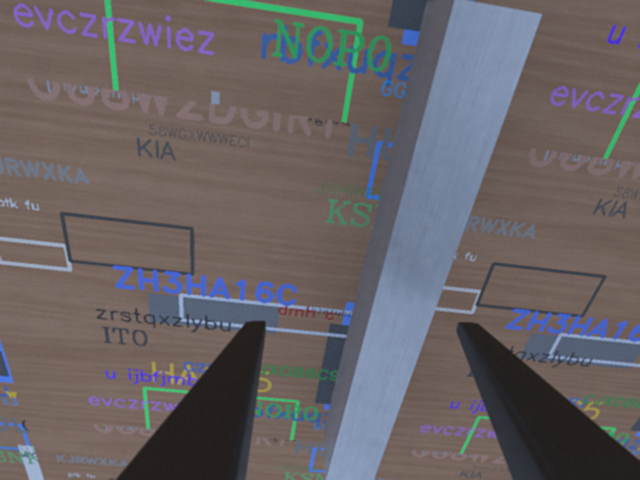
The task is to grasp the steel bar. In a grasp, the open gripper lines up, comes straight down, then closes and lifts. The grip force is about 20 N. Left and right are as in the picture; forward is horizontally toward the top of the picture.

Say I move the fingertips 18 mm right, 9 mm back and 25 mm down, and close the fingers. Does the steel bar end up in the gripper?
Yes.

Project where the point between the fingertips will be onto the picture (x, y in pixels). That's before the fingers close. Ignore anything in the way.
[405, 297]

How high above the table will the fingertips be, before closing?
11 mm

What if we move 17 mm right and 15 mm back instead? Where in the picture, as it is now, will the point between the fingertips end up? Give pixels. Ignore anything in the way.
[415, 364]

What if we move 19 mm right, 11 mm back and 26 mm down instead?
[406, 301]
